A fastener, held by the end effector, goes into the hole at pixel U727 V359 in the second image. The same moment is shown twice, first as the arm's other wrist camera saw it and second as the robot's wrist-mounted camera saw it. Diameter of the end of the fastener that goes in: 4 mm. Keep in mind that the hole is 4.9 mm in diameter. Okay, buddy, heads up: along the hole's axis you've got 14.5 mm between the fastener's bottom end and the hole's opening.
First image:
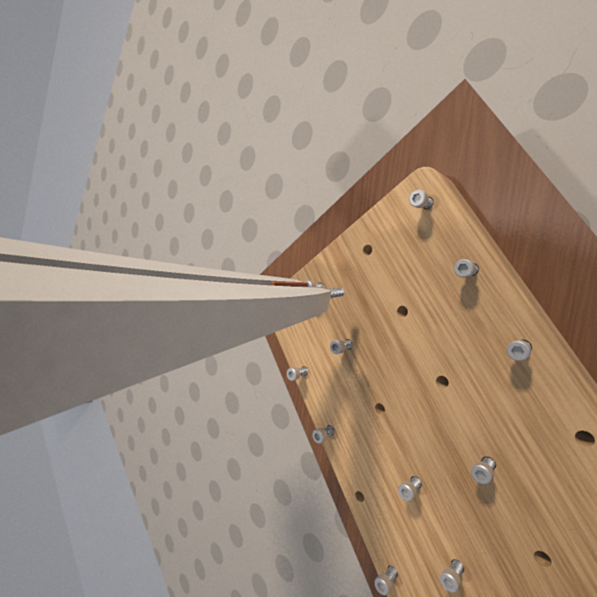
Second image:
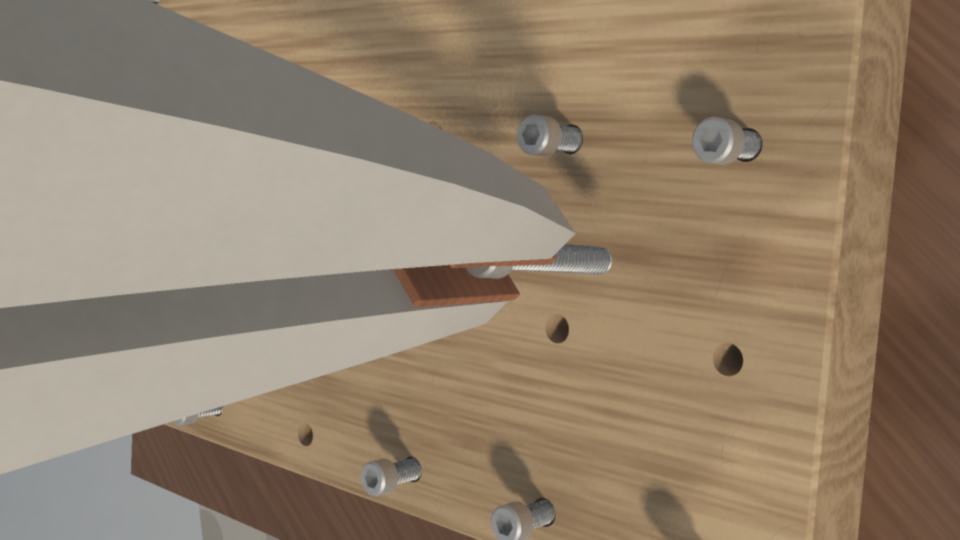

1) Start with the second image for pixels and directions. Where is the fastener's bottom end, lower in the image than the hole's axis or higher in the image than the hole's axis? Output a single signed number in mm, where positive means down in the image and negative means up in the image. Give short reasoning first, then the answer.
Tip at (601, 260), hole at (727, 359)
Gap along the axis ≈ 14.5 mm
Pushed straight in, it lands at (655, 258)
Its miss has a component of 107.5 px up in the image
Scale that way ≈ 6.77 px/mm
Offset = 107.5 / 6.77 = 15.9 mm
So: -15.9
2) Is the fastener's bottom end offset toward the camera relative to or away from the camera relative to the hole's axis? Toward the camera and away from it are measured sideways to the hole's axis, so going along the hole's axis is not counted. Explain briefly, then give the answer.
The second image: tip at (601, 260), hole at (727, 359)
The first image: tip at (340, 292), hole at (367, 250)
Let g be the gap along the axis, d the offset away from the second image's camera, and s the offset downward in the second image
s ≈ -15.9 mm
In the second image it looks 14.2 mm out along the axis: 0.48 g + 0.87 d + 0.09 s = 14.2
In the first image it looks 7.7 mm out along the axis: 0.51 g - 0.72 d - 0.48 s = 7.7
Solving: g = 14.3 mm, d = 10.1 mm
So: away
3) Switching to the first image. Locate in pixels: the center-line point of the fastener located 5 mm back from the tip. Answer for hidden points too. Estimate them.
(333, 293)
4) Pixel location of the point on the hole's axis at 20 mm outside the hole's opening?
(341, 246)
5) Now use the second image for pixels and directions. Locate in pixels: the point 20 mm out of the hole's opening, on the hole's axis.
(654, 373)
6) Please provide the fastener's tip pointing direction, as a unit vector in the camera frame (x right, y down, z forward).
[0.67, 0.03, 0.74]
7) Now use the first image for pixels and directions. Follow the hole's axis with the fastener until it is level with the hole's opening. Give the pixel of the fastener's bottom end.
(359, 291)
